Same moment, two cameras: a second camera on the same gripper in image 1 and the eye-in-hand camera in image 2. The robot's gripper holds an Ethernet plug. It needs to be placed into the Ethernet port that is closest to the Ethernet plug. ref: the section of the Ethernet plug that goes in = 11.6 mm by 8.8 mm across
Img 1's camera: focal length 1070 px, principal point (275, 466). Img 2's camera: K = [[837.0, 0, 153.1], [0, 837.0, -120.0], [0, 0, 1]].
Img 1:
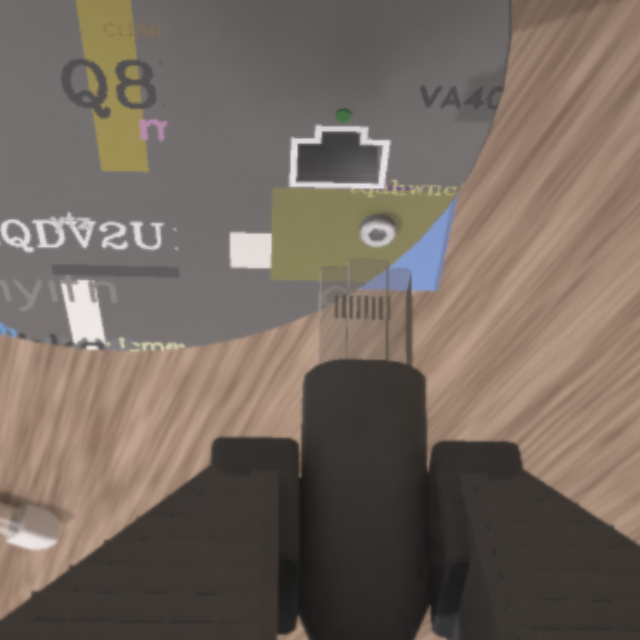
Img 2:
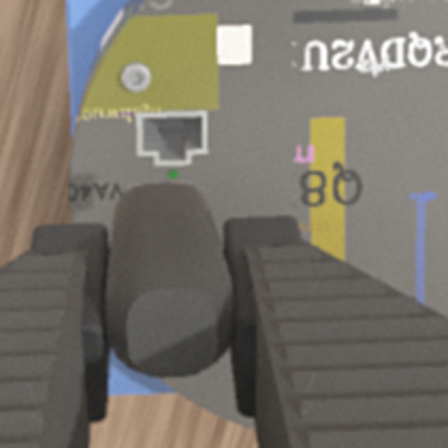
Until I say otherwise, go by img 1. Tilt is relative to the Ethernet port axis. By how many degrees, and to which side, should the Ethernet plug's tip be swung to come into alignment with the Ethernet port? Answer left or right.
3 degrees, left
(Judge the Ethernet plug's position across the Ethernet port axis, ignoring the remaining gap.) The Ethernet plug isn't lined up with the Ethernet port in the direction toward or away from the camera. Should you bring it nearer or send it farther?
Farther
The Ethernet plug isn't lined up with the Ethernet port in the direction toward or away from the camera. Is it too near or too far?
Too near
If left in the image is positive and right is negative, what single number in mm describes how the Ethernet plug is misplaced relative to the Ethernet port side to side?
-3.0 mm
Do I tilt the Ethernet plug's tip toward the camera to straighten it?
No.
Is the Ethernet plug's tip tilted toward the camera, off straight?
Yes.
